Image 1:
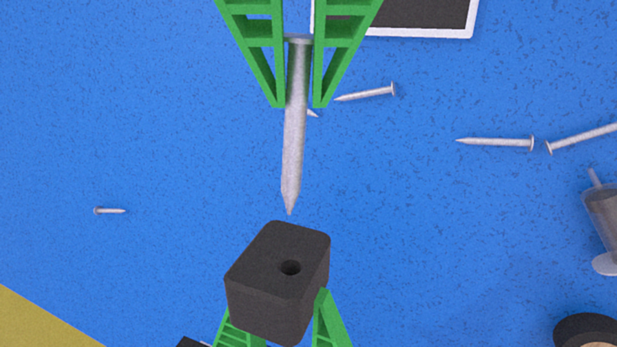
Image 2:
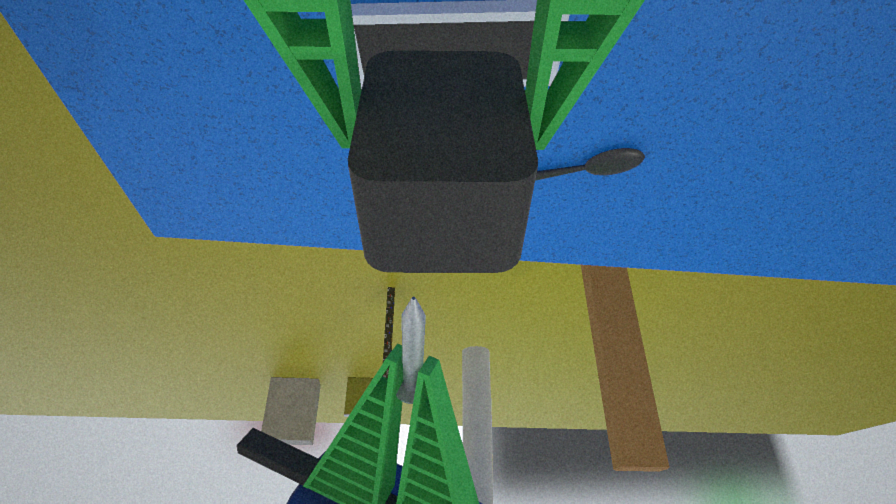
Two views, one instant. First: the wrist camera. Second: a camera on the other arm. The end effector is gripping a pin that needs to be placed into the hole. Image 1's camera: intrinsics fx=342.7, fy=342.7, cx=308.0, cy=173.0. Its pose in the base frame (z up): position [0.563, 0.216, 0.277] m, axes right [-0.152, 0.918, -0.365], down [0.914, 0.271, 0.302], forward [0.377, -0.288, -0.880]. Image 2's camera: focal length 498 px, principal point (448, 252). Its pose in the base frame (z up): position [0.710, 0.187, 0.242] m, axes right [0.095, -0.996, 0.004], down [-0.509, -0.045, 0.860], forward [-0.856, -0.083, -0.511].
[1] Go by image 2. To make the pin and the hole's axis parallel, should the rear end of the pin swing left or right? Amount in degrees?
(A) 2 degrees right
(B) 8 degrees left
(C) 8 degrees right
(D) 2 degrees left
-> A
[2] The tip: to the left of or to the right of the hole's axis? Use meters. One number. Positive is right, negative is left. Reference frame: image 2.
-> -0.0011
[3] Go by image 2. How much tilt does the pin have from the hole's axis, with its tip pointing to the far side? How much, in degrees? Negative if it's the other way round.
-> -4
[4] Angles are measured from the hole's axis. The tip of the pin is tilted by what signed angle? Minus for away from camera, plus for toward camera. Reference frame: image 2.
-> +4°
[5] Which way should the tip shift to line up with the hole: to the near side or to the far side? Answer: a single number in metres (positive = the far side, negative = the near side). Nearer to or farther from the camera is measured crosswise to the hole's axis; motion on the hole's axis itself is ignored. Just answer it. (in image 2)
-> 0.0021
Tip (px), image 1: (289, 214)
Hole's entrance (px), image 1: (290, 265)
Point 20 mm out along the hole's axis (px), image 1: (289, 216)
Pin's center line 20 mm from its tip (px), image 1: (293, 150)
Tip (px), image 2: (413, 298)
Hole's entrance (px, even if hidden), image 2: (413, 217)
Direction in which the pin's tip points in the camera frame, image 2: [0.06, -0.60, -0.80]
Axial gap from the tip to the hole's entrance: 0.0226 m
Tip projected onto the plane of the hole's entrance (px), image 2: (408, 225)
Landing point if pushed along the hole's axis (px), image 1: (290, 271)
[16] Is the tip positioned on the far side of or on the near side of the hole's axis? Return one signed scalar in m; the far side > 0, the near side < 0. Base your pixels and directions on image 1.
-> -0.0024
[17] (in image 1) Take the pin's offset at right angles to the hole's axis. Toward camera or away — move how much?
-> 2.4 mm away from the camera.
